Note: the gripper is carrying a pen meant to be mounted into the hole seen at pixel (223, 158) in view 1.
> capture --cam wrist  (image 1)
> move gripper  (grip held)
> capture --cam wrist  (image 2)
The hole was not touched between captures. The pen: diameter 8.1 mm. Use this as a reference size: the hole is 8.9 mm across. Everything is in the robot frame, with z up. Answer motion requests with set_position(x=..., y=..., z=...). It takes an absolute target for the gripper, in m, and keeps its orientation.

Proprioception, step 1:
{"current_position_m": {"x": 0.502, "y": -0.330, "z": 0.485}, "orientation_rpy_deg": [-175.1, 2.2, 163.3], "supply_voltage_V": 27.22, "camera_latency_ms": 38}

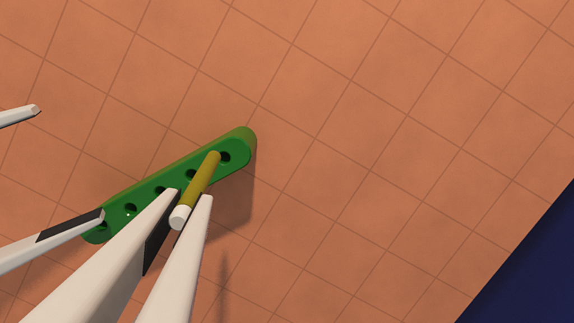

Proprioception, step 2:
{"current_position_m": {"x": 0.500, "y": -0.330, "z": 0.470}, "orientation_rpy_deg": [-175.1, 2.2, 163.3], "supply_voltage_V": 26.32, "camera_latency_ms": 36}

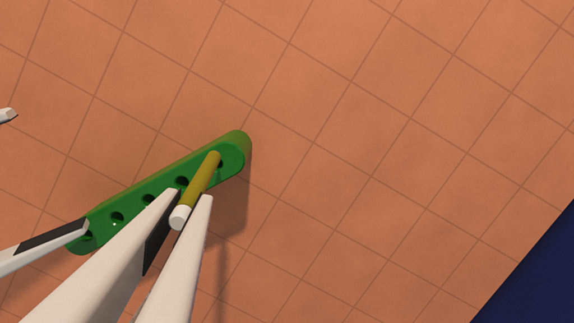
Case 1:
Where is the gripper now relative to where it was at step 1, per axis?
{"x": -0.002, "y": 0.000, "z": -0.015}
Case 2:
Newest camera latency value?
36 ms
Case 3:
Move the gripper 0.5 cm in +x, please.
set_position(x=0.505, y=-0.330, z=0.470)
